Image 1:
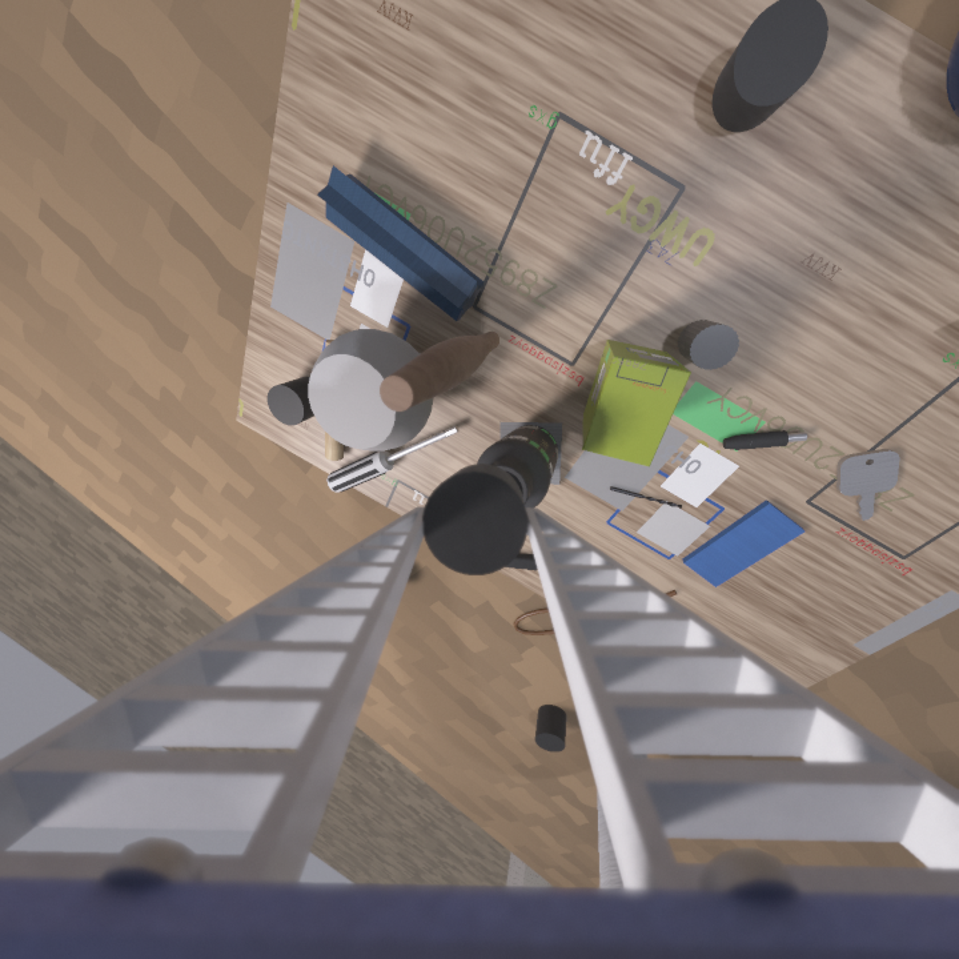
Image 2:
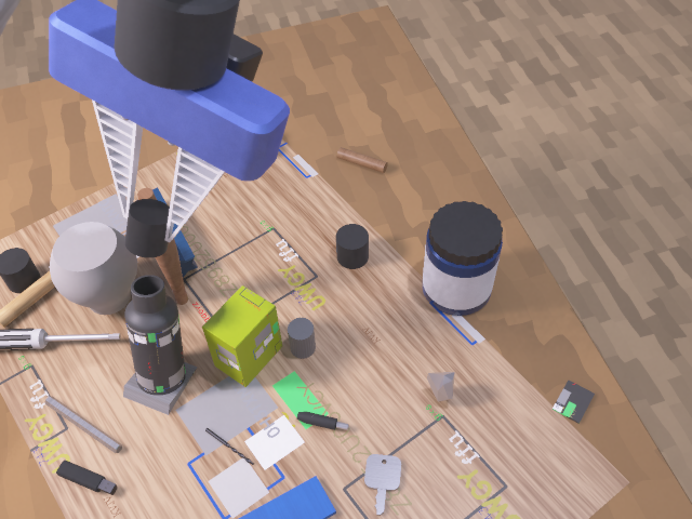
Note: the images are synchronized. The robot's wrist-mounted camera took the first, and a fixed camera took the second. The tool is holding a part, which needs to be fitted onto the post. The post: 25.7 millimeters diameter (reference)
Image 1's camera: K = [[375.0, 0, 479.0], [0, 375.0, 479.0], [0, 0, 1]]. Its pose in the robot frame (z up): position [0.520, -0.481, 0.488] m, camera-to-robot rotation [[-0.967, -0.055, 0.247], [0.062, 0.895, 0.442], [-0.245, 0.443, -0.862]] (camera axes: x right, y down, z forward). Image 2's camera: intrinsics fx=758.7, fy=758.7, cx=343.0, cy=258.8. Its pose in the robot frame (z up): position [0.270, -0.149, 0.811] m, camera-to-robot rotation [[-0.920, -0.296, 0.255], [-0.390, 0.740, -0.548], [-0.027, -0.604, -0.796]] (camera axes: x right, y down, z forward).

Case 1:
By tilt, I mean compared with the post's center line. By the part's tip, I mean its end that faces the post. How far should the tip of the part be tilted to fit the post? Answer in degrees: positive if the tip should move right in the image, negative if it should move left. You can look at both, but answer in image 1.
+10°
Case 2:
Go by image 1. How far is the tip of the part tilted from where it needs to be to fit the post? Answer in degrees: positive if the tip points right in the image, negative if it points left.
-10°
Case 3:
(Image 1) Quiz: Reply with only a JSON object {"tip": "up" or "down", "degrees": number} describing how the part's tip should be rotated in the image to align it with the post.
{"tip": "up", "degrees": 7}
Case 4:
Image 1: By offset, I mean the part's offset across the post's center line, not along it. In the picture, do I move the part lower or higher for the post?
Move it lower in the picture.
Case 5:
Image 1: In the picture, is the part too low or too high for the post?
It's too high in the picture.
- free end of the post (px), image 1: (501, 491)
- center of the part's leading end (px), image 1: (481, 505)
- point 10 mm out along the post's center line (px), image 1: (496, 497)
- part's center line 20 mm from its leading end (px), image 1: (477, 516)
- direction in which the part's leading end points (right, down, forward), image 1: [0.08, -0.12, 0.99]
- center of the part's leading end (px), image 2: (146, 244)
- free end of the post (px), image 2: (147, 285)
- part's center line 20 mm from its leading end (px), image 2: (149, 223)
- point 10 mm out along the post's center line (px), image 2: (146, 276)
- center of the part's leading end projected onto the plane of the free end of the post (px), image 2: (151, 281)
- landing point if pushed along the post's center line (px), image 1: (501, 481)
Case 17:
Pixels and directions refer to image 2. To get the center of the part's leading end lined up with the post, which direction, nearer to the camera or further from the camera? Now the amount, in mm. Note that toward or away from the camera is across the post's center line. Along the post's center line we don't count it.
4 mm nearer
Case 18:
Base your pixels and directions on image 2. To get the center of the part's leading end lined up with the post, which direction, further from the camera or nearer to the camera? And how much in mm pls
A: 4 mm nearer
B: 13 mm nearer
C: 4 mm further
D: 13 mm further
A
